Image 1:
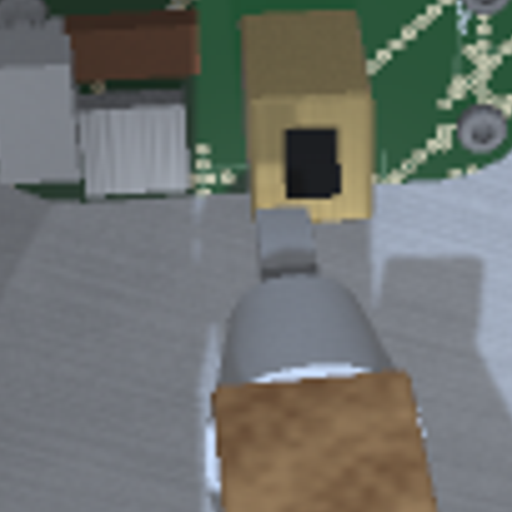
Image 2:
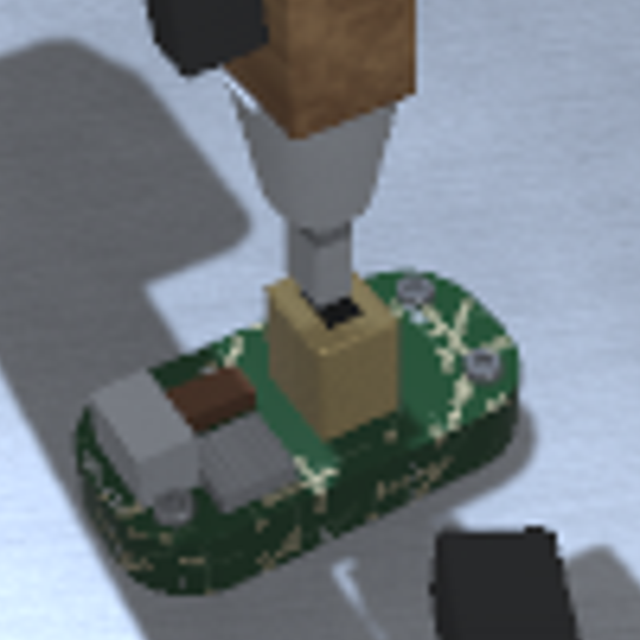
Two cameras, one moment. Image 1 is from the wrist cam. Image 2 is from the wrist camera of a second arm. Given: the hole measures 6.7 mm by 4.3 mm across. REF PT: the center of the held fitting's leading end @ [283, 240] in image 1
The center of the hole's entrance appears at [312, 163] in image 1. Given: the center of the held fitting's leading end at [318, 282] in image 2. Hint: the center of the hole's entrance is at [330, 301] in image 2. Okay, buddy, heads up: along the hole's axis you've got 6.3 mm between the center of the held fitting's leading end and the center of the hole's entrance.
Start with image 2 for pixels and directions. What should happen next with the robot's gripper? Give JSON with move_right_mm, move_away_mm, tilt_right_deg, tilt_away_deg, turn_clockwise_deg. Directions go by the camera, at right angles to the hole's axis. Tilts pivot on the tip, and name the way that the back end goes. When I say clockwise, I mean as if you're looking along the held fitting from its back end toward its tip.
{"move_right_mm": 1.1, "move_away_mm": 3.6, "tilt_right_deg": 0, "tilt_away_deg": -1, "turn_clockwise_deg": 1}
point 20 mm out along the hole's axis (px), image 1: [334, 321]
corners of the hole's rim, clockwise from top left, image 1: [282, 128], [339, 125], [340, 196], [285, 200]
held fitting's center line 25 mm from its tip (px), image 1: [314, 454]
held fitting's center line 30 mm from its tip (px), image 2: [312, 39]
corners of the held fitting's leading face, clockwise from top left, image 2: [284, 271], [319, 257], [353, 294], [318, 309]
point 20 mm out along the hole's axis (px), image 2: [325, 154]
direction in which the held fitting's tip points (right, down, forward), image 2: [0.02, 0.76, 0.65]
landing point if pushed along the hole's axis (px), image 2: [320, 327]
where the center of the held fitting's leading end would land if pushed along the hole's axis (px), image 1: [277, 192]
